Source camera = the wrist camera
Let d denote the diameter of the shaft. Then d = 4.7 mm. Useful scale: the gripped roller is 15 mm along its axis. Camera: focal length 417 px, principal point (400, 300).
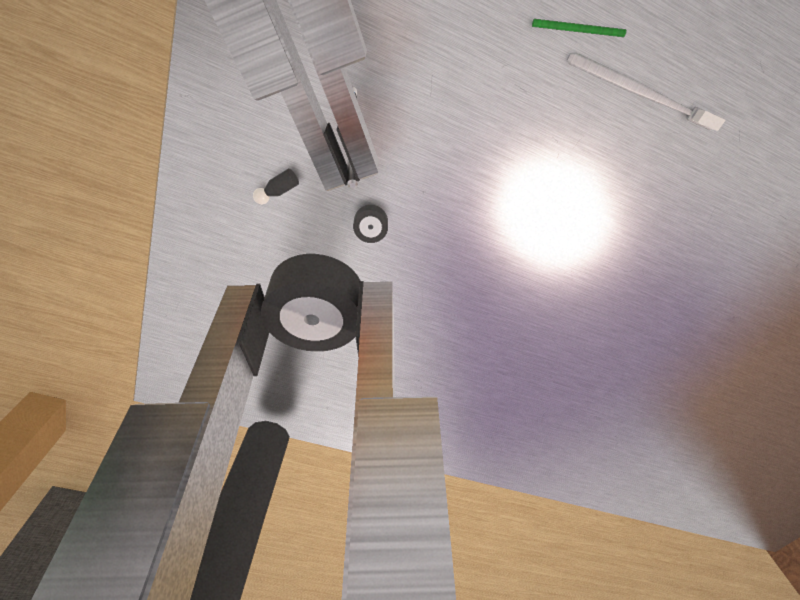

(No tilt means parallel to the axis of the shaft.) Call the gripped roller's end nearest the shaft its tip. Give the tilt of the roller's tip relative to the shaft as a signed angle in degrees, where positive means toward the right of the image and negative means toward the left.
+4°
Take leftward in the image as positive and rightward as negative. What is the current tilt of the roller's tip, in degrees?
-4°
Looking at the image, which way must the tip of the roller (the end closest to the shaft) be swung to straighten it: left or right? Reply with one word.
left
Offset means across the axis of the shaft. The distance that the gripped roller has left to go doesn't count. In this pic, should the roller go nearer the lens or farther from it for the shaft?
Nearer
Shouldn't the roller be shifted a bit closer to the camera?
Yes
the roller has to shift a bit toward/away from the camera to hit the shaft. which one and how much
toward, 6.8 mm
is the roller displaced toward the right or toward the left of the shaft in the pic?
toward the left
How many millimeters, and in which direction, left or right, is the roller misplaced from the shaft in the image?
12.4 mm, left
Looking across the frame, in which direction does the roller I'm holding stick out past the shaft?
To the left.
